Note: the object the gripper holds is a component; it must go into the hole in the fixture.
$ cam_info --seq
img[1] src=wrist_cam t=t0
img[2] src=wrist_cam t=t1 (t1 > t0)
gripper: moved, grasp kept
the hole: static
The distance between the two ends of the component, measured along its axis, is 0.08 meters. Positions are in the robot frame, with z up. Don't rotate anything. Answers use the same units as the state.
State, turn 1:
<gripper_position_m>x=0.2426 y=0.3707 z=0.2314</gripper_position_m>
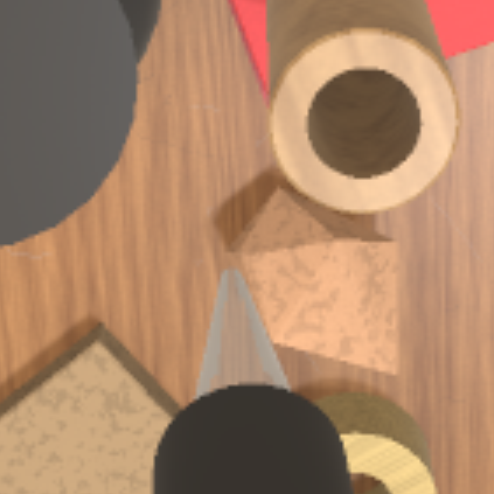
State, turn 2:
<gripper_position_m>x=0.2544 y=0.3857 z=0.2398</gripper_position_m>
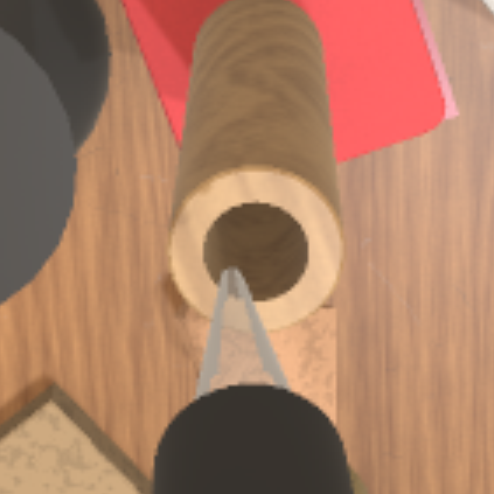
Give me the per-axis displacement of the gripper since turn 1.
x=0.0118 y=0.0150 z=0.0084
